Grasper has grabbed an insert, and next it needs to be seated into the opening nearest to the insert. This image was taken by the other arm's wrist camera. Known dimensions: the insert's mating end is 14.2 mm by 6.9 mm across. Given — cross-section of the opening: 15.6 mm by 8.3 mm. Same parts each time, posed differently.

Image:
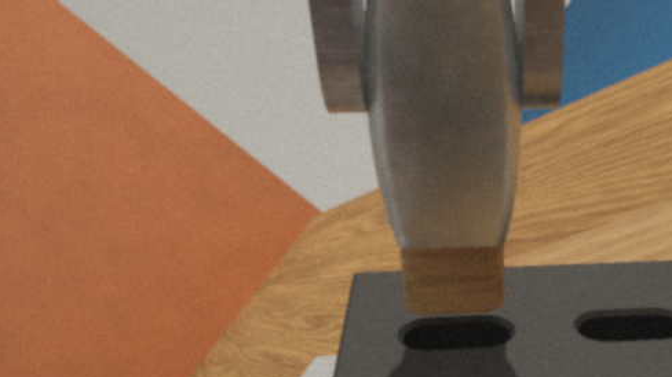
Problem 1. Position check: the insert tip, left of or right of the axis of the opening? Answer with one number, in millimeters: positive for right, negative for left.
0.0
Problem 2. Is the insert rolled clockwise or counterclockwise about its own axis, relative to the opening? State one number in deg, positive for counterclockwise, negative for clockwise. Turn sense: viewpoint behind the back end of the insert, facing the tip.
0
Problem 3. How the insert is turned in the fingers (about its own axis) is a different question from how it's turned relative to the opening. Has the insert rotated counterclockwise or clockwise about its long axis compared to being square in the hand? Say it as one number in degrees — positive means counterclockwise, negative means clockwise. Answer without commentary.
0

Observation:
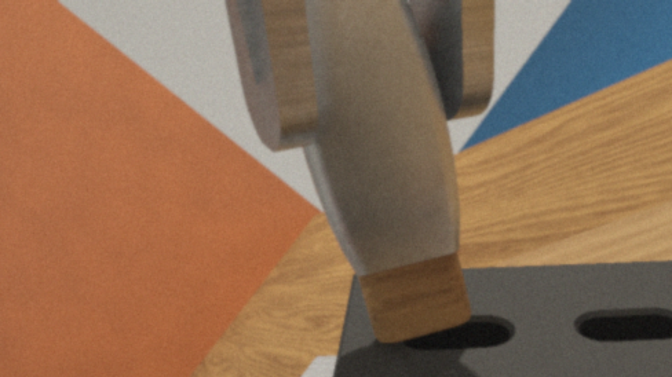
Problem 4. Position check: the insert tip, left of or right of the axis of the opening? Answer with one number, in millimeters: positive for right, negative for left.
-4.5
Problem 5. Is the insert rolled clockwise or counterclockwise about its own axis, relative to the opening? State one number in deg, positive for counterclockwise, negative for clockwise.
+10
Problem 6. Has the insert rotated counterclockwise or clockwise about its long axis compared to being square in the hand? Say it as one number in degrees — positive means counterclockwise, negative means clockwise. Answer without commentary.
-18

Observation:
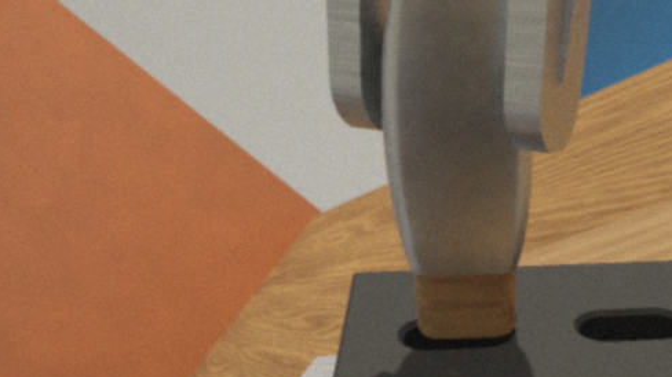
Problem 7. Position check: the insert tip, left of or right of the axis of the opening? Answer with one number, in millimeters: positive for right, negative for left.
+1.6
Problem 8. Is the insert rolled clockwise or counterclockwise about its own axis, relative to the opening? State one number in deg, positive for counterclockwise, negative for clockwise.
-1
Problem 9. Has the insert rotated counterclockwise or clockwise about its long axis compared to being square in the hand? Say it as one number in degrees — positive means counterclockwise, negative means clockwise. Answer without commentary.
+26

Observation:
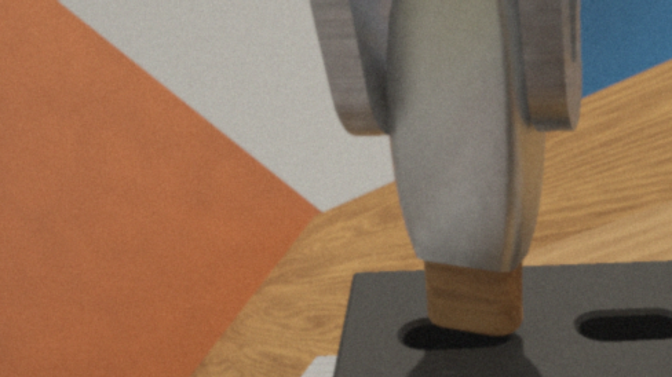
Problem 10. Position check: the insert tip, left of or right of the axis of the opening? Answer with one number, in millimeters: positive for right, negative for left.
+2.7
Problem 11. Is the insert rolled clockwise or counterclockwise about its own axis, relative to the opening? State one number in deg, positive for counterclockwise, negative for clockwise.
-24
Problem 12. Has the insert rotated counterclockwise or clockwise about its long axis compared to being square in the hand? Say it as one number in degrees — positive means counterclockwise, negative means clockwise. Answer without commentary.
-9

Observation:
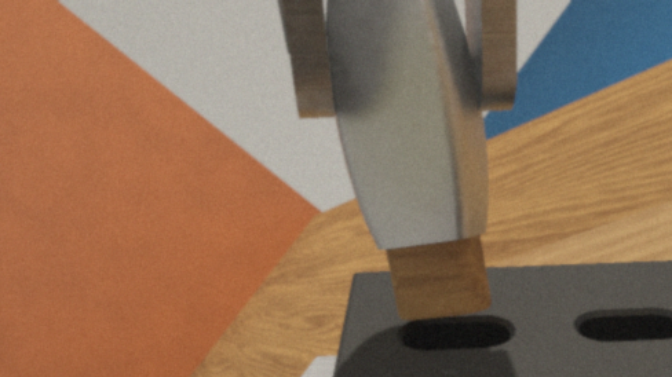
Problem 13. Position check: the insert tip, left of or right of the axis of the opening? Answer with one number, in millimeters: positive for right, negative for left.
-1.5
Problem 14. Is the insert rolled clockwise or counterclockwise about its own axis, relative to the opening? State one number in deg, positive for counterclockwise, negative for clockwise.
-23
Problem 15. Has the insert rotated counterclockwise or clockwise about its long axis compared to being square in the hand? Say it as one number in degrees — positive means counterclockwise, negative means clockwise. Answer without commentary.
-31
